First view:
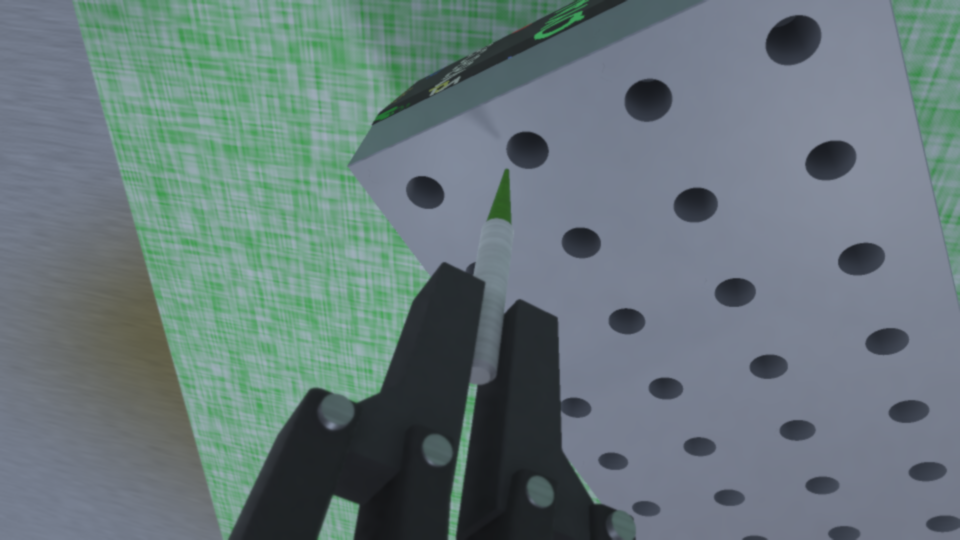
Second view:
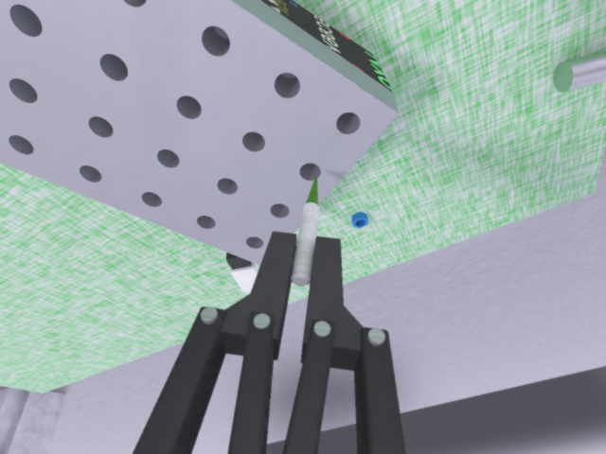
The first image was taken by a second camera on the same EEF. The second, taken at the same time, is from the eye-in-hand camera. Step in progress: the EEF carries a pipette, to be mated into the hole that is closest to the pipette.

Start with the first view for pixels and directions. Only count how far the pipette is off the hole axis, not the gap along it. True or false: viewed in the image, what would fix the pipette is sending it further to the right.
True

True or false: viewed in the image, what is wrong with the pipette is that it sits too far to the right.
False

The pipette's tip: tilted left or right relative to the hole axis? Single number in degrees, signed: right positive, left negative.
-4.4

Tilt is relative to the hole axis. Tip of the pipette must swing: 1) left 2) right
2

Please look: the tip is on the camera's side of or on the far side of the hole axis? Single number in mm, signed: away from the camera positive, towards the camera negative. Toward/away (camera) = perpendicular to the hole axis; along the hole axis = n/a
2

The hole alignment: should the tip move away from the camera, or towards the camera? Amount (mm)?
Towards, 2 mm

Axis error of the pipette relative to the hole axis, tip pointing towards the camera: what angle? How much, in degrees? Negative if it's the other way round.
2.4

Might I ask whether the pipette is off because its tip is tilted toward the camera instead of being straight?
Yes
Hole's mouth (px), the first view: (527, 150)
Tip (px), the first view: (506, 170)
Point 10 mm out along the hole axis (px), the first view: (521, 172)
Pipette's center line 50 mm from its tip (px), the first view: (483, 326)
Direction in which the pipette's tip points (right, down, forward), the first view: [0.12, -0.69, 0.72]
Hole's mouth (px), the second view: (310, 172)
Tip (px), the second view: (316, 177)
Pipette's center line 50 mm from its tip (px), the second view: (304, 256)
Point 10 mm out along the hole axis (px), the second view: (309, 184)
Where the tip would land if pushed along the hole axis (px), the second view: (316, 167)
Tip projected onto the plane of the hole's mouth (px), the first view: (512, 152)

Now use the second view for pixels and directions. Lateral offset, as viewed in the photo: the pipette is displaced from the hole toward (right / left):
Right

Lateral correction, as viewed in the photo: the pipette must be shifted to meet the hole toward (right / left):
Left
